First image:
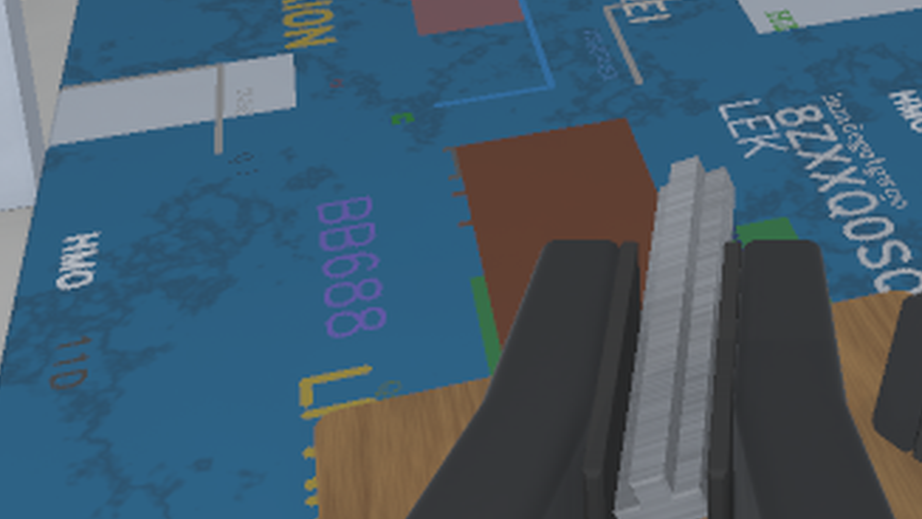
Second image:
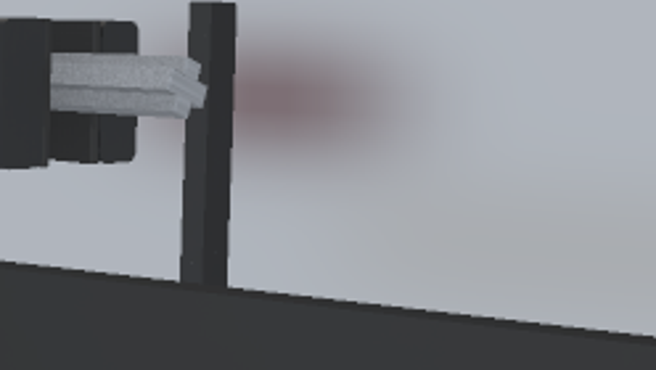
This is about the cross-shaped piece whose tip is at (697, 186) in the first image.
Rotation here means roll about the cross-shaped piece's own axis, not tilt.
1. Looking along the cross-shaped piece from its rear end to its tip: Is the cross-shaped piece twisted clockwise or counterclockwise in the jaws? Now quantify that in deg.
Counterclockwise, 20 deg
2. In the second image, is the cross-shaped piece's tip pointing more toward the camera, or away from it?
Toward
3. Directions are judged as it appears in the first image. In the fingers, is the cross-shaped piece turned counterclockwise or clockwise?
Counterclockwise
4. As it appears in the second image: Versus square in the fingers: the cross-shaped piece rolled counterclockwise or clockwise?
Clockwise
